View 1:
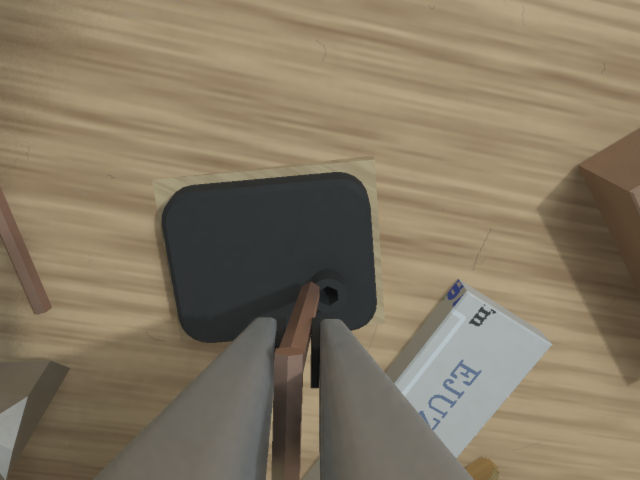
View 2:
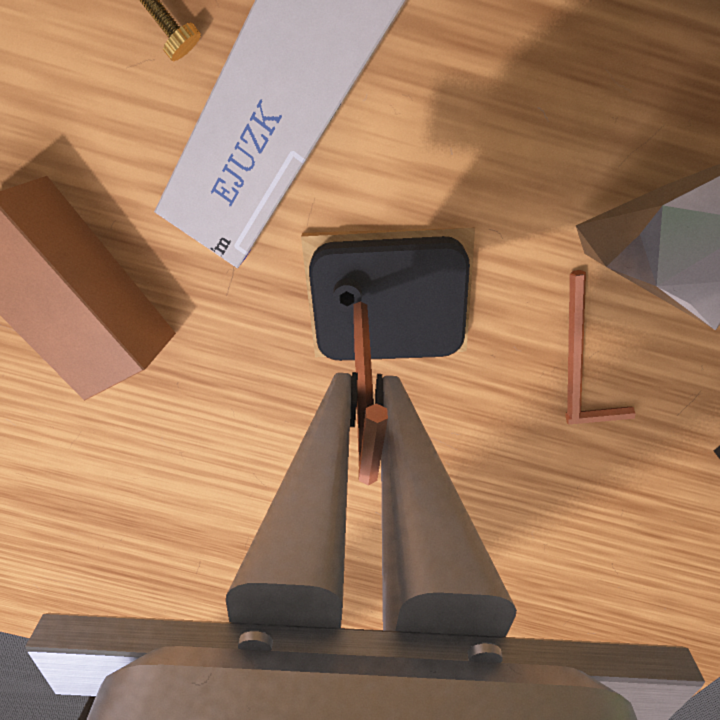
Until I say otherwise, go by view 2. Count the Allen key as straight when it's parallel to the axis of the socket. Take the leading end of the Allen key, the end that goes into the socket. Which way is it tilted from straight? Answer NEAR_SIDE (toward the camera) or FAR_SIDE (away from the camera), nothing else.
NEAR_SIDE

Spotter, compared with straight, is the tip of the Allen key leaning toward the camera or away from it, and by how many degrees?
Toward the camera, 13.4°

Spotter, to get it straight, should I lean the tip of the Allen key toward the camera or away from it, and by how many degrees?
Away from the camera, 13.4°

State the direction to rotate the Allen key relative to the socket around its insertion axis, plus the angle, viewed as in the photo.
counterclockwise, 6.8°

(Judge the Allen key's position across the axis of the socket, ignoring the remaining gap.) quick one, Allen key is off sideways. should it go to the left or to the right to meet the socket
to the left

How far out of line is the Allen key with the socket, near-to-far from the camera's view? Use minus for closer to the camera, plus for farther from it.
+2.0 mm

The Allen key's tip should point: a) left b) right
b

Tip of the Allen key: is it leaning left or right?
Left.

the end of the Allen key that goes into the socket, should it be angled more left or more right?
right
